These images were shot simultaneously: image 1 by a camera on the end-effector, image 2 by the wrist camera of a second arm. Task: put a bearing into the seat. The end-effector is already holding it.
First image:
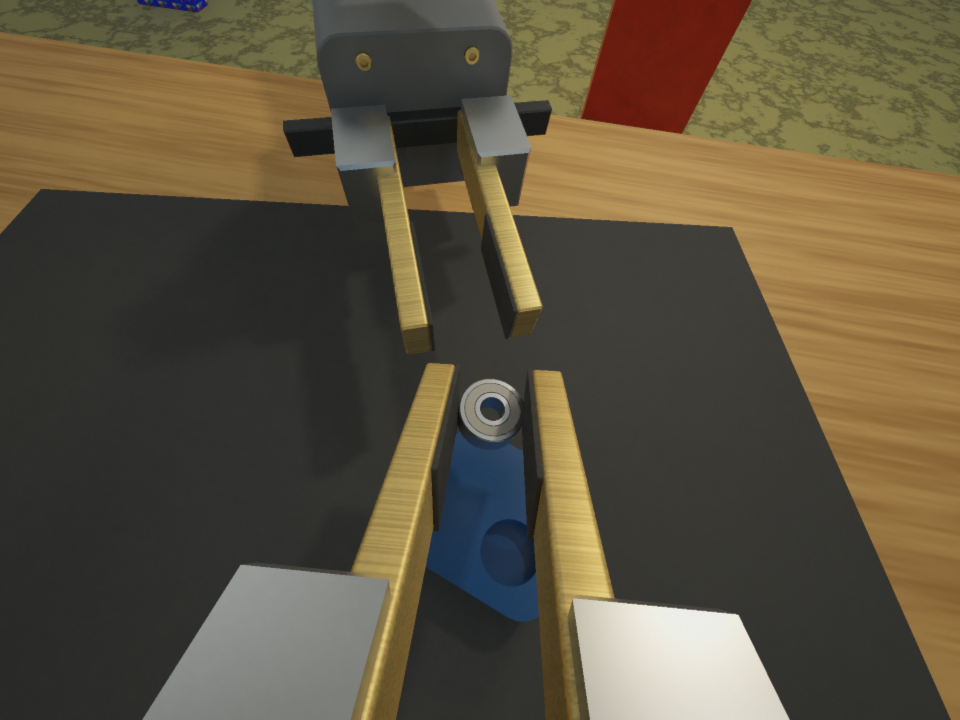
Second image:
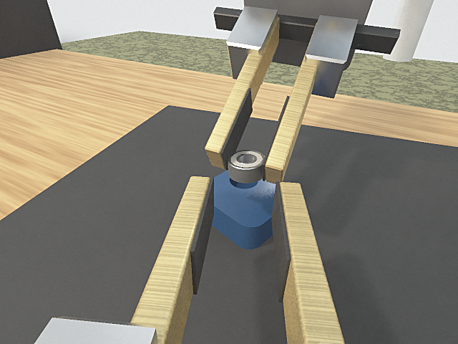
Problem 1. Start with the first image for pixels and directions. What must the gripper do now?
Swing the bearing's tail end 4° left, pivoting on its leading end. Shift the bearing 7.8 mm right and 29.4 mm down in the image. Then push it straight in.
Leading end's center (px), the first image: [488, 418]
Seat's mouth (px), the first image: [510, 551]
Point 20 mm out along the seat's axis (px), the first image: [521, 547]
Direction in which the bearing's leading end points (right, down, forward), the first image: [-0.11, 0.48, 0.87]
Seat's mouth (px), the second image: [243, 179]
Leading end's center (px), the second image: [246, 172]
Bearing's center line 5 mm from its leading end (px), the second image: [246, 162]
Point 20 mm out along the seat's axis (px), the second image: [245, 150]
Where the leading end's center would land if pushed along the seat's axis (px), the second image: [244, 216]
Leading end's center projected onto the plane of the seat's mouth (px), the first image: [481, 447]
